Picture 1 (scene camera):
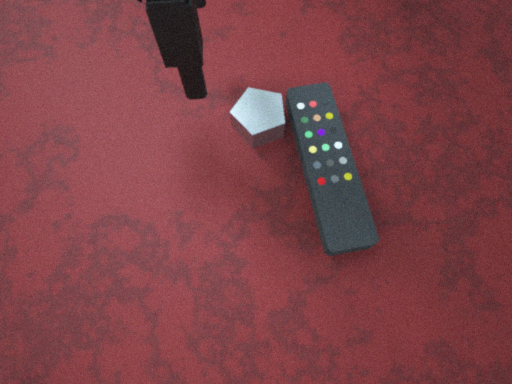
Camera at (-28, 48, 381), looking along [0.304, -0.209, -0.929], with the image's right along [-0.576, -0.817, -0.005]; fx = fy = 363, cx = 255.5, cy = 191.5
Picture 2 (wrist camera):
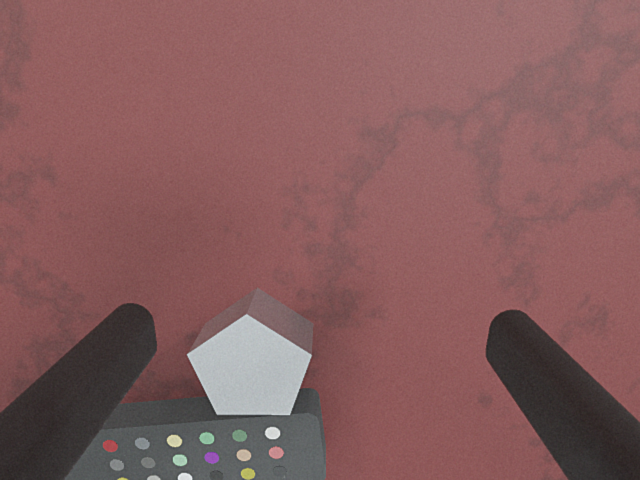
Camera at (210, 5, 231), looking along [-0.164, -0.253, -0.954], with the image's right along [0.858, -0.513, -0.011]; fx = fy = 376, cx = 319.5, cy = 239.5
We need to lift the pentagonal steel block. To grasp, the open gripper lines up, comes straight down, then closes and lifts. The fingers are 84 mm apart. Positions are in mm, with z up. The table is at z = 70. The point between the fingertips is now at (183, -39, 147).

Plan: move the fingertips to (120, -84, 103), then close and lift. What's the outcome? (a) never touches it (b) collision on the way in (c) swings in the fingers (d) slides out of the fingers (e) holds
a

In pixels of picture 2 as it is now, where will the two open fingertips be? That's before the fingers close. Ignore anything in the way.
(150, 423) and (348, 427)

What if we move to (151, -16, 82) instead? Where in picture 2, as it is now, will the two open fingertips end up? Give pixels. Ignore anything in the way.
(128, 241) and (328, 244)

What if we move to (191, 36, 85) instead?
(117, 71) and (351, 74)
